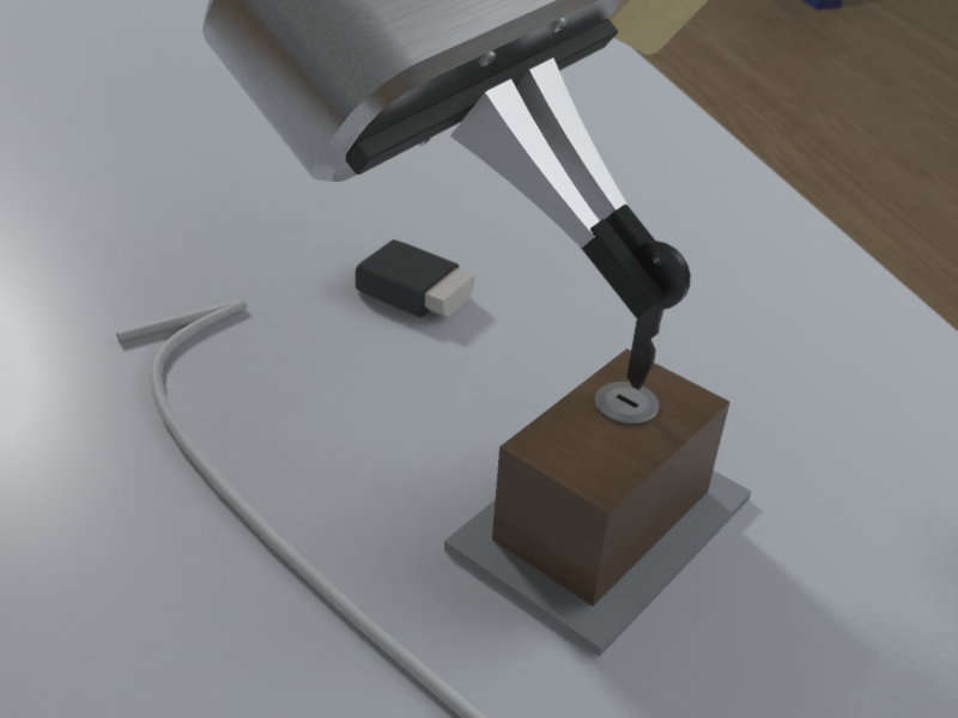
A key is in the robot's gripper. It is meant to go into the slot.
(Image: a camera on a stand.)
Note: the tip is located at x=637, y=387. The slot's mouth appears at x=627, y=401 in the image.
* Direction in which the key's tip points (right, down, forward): [-0.07, 0.84, 0.55]
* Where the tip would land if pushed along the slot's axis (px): x=635, y=399
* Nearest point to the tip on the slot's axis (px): x=629, y=388

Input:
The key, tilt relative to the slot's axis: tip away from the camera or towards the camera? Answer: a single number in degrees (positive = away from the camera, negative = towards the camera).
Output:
-5

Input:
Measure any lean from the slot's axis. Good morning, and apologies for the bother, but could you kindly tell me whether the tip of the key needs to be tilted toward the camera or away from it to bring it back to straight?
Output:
Away

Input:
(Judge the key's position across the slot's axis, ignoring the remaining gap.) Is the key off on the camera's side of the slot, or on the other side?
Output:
the other side

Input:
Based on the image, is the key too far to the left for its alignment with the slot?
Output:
No

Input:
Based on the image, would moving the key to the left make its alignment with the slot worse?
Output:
No

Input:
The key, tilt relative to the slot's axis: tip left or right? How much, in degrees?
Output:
0°
